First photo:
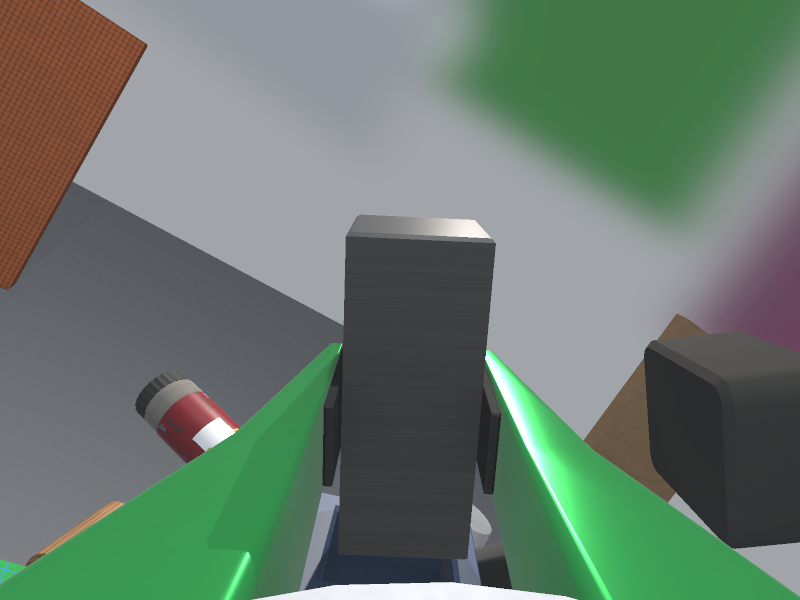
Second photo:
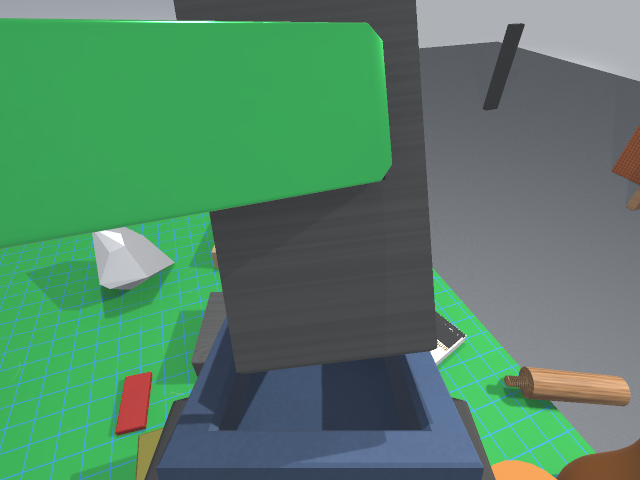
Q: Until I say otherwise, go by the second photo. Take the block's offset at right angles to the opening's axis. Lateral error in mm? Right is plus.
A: 2 mm
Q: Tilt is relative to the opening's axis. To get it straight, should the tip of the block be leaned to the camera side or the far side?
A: Lean it 10° to the far side.
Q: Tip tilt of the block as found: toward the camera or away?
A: As found, the tip is tilted 10° toward the camera.
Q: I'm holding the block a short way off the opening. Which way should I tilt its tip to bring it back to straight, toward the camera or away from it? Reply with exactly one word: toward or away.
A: away
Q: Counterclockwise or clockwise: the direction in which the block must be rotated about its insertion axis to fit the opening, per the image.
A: clockwise
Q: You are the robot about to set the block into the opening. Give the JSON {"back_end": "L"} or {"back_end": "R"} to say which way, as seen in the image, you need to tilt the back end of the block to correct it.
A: {"back_end": "R"}
